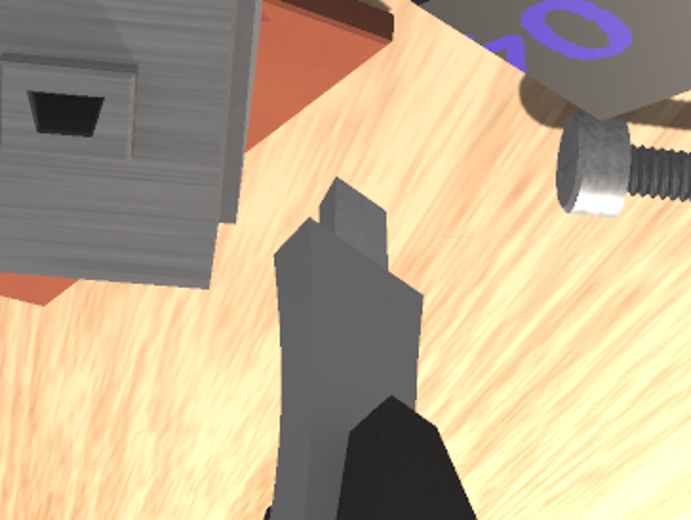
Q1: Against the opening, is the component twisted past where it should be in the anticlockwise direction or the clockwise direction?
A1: clockwise
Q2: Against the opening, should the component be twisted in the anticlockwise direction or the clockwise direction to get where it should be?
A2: anticlockwise
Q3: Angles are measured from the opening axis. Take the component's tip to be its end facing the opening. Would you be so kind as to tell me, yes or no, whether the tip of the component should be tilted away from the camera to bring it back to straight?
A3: No
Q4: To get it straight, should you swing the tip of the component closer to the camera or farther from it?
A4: closer
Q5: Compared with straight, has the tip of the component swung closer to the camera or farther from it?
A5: farther
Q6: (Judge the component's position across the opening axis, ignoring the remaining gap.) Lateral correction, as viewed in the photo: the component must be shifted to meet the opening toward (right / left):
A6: Left
